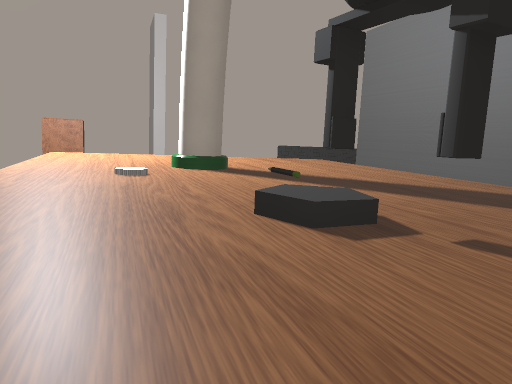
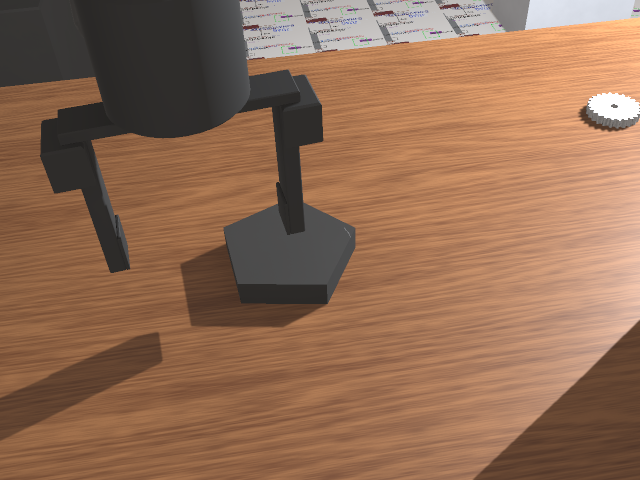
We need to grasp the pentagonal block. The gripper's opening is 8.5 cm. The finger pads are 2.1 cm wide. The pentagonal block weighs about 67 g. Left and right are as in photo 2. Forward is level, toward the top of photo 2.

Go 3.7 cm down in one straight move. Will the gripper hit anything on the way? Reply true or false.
true
